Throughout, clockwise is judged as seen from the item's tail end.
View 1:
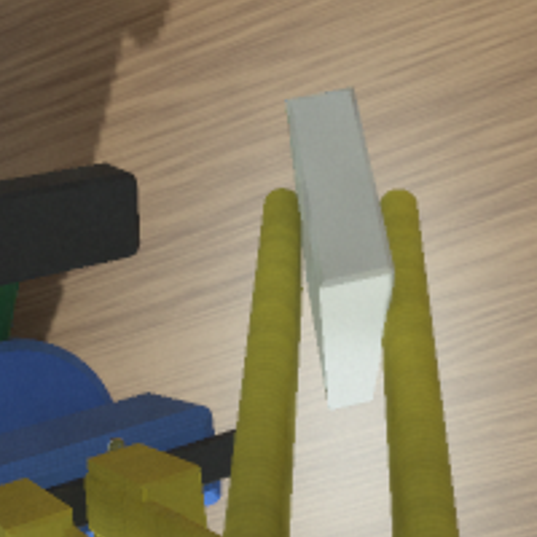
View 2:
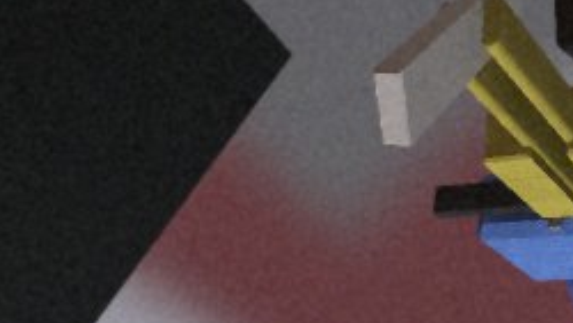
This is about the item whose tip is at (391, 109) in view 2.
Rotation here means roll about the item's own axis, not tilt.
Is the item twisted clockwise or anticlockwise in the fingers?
Anticlockwise

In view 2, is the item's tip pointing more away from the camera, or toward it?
Toward

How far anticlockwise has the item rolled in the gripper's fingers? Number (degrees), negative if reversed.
+11.6

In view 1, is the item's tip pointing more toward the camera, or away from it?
Away
